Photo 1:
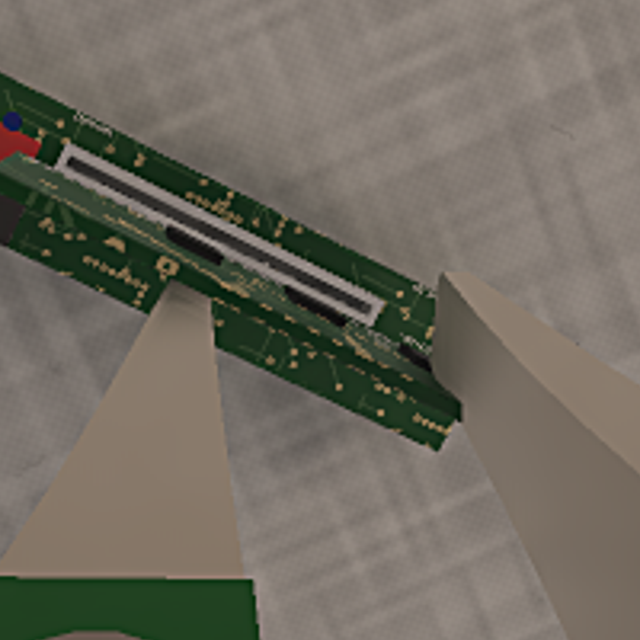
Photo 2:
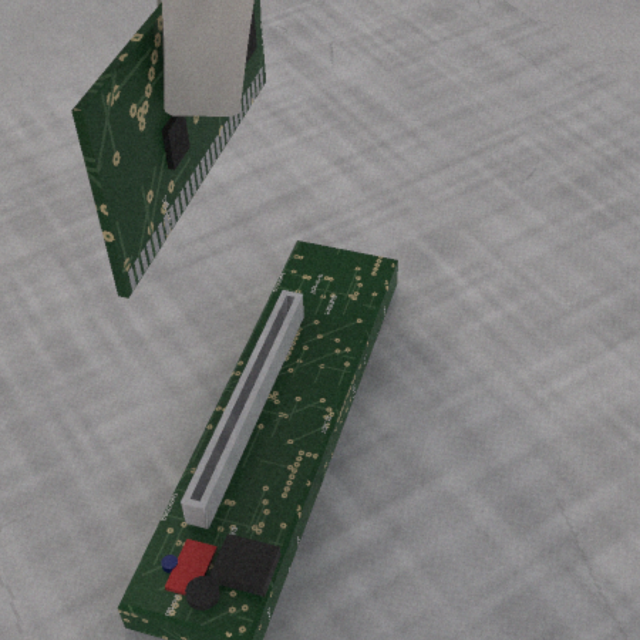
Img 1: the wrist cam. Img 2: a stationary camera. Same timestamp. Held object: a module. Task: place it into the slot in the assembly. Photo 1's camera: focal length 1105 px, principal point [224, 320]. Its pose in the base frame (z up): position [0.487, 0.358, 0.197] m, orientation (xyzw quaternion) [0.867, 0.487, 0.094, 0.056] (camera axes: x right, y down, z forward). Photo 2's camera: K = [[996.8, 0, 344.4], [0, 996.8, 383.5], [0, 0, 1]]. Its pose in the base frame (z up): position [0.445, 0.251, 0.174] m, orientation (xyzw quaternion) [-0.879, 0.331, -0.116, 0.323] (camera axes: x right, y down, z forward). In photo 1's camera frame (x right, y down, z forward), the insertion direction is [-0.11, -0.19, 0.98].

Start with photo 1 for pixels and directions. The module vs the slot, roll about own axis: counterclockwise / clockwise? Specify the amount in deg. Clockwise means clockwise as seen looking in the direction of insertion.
clockwise, 1 degree
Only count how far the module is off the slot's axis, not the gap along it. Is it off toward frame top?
Yes
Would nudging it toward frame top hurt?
Yes
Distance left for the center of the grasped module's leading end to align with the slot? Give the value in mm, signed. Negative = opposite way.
-4.2
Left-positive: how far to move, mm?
-4.2 mm
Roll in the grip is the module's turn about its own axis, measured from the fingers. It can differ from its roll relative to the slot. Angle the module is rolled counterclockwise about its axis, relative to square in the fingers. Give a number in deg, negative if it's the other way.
-26
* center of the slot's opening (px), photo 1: [223, 238]
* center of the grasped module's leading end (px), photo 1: [241, 271]
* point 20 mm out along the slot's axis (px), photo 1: [238, 254]
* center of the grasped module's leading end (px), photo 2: [200, 178]
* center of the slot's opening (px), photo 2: [246, 389]
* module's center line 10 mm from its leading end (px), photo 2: [192, 125]
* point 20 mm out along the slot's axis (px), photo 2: [238, 322]
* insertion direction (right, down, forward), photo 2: [0.01, 0.65, 0.76]
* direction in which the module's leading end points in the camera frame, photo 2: [0.01, 0.65, 0.76]
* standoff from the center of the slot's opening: 57.7 mm
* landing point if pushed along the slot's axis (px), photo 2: [234, 407]
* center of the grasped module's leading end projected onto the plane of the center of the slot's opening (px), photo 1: [197, 220]
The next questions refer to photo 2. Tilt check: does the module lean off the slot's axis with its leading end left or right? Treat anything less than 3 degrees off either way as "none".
none
